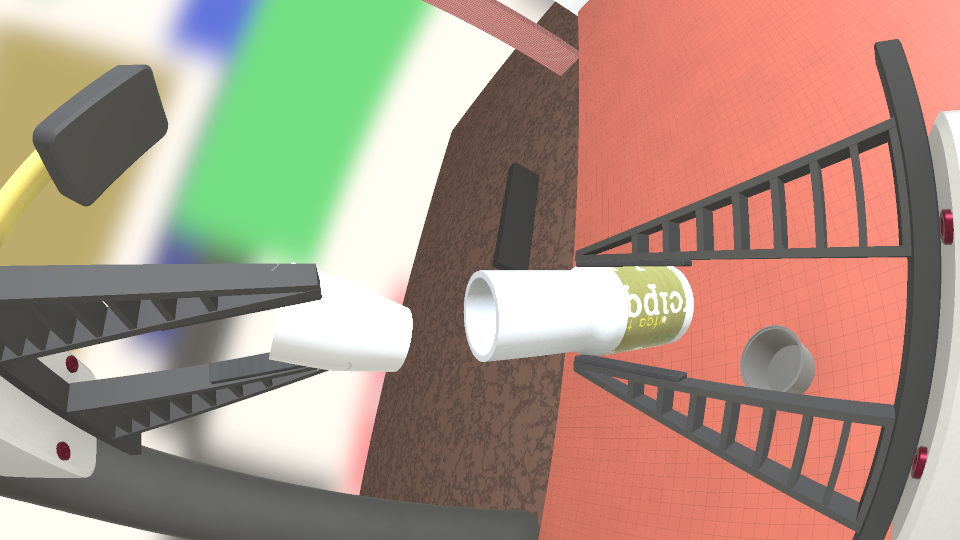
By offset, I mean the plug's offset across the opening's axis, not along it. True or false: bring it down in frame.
False
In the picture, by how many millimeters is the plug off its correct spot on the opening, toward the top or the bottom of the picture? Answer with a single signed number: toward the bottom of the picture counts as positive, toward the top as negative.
+4.3 mm
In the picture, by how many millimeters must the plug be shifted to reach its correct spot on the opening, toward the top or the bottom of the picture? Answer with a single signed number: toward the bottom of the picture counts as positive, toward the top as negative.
-4.3 mm
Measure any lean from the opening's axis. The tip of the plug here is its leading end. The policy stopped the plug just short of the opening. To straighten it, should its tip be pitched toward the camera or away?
Its tip should be pitched toward the camera.
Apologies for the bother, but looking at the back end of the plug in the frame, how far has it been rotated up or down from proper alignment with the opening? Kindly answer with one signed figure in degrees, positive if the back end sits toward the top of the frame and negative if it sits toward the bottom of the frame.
+14°
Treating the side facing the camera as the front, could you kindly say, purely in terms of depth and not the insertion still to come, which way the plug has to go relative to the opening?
Toward the back
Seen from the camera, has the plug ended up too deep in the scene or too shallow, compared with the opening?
Too shallow
